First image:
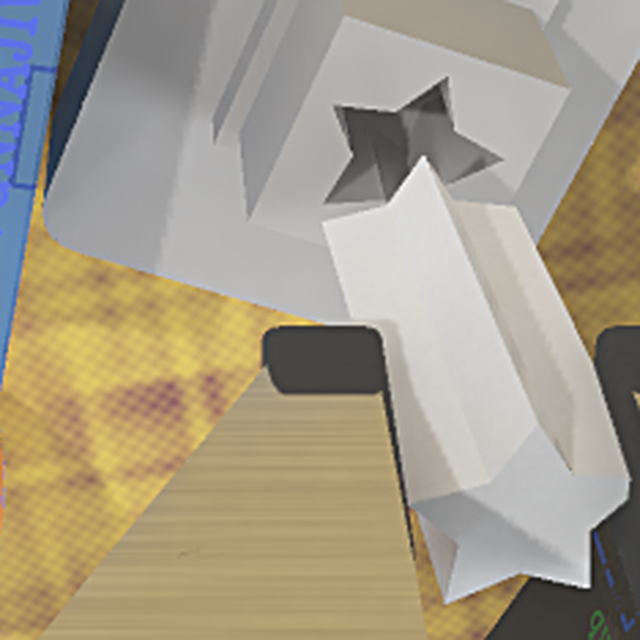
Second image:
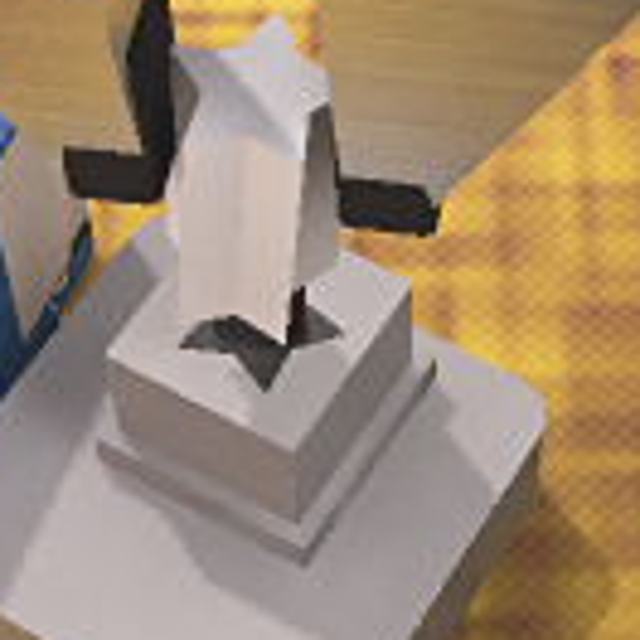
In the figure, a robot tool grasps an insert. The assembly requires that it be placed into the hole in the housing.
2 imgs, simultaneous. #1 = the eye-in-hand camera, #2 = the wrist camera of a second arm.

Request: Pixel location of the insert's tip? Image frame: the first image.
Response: [417, 240]
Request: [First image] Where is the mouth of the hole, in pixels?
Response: [407, 157]
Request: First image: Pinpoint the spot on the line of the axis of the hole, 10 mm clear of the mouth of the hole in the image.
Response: [424, 221]
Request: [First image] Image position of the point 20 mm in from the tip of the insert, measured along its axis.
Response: [482, 408]
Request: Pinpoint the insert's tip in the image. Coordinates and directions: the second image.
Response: [246, 272]
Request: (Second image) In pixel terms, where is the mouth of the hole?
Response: [259, 318]
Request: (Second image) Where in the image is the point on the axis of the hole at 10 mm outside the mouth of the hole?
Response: [255, 262]
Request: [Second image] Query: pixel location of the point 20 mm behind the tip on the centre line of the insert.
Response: [254, 158]
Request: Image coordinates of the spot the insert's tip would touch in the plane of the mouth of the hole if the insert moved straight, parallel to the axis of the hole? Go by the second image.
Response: [251, 330]
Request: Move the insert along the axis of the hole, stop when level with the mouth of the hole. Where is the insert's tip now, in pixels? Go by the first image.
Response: [399, 171]
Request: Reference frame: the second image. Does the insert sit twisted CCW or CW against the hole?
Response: It sits twisted 21° CCW.
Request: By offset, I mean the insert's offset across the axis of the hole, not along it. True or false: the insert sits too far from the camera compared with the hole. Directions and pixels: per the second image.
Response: False
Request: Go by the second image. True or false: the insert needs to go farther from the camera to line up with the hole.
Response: True
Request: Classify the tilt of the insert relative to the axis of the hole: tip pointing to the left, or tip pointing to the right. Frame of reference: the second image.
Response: Left
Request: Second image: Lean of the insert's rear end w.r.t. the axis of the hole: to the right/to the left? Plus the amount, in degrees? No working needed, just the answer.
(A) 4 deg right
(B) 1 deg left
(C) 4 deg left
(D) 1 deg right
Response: A
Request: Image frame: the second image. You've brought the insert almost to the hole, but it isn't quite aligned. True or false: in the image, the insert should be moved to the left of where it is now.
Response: False
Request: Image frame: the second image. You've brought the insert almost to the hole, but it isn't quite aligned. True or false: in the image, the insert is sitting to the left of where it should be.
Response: True
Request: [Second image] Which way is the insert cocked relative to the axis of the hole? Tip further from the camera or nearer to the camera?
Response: Further
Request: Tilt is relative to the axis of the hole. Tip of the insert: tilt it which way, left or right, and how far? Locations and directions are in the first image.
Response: 4° to the right
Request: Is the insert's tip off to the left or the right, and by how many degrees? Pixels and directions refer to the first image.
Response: The left, 4°
